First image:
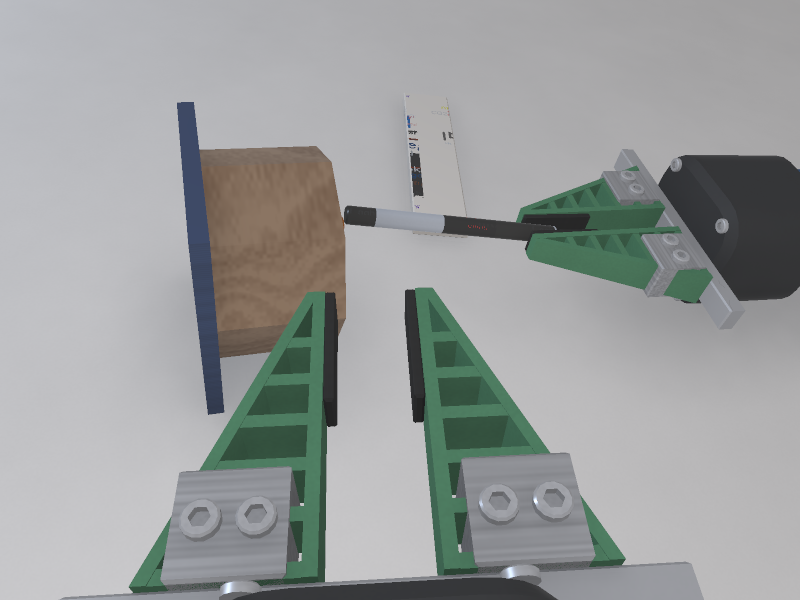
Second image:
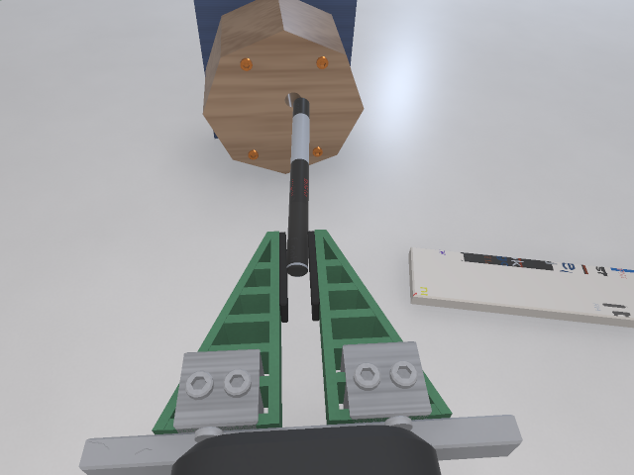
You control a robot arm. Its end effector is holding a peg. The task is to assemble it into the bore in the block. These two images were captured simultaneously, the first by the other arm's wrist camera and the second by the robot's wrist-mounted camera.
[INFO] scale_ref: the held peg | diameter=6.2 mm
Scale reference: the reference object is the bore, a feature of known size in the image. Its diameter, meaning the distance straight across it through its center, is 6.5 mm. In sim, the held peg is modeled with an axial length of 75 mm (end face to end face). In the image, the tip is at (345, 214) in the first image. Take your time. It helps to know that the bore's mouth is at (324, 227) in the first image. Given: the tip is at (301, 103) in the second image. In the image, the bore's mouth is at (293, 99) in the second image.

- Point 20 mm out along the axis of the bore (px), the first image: (384, 223)
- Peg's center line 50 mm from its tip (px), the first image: (487, 228)
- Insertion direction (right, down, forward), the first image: [-0.96, 0.09, -0.28]
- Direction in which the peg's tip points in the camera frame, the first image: [-0.96, -0.06, -0.27]
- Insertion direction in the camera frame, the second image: [-0.13, -0.74, 0.66]
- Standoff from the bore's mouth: 7.2 mm
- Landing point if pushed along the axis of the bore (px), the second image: (299, 93)
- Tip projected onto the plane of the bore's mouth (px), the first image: (323, 216)
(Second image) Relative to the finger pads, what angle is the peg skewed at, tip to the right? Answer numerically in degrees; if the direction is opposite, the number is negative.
3.0
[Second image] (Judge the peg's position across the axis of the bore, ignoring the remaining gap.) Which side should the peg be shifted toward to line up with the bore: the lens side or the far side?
the far side
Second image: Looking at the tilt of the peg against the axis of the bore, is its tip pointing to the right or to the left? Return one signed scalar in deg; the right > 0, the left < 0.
7.7
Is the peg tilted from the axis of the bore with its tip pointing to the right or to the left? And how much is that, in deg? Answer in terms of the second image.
Right, 7.7°
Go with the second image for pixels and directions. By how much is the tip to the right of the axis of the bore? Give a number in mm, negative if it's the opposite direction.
2.9
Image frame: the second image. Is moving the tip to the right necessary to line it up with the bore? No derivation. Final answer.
No
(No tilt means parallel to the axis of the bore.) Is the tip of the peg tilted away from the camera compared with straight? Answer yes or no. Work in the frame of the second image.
no
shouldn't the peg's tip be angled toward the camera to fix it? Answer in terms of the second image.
no
